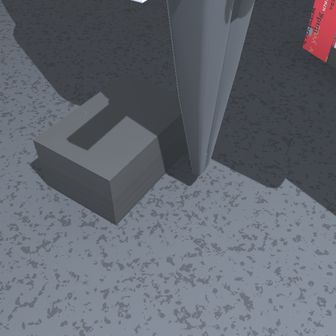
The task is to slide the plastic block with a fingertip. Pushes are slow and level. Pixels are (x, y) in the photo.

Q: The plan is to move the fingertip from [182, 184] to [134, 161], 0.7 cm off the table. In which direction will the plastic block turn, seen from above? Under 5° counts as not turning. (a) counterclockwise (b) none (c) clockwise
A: b
